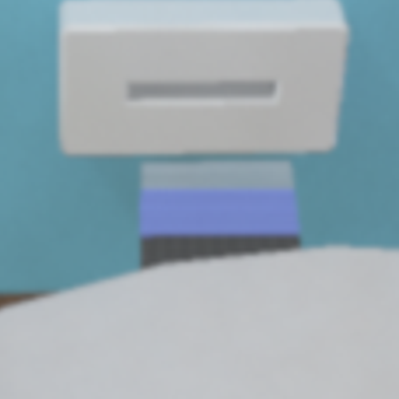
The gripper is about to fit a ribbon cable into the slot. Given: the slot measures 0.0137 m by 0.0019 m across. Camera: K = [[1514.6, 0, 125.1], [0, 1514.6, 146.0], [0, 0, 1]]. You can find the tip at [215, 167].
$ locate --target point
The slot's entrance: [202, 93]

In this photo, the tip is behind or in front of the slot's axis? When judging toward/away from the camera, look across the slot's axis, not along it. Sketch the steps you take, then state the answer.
Tip at [215, 167], slot at [202, 93]
Gap along the axis ≈ 9.5 mm
Pushed straight in, it lands at [205, 107]
Its miss has a component of 14.5 px away from the viewer
Scale that way ≈ 9.05 px/mm
Offset = 14.5 / 9.05 = 1.6 mm
=> behind

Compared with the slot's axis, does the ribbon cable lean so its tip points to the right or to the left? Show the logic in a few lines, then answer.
Tip at [215, 167]
10 mm back along its center line: [219, 238]
If it were straight, that would be at [228, 238]
The difference has a component of 8.2 px to the left
At about 12.26 px/mm, that's 8.2 / 12.26 = 0.7 mm
Its back end leans asin(0.7 / 10) = 4° that way, so its tip points to the right
=> right

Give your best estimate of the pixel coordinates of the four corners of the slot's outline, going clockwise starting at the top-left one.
[127, 85], [277, 83], [275, 100], [127, 102]

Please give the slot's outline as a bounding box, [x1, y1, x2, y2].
[127, 83, 277, 102]

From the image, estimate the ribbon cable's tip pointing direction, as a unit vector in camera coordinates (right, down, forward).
[0.01, -0.57, 0.82]
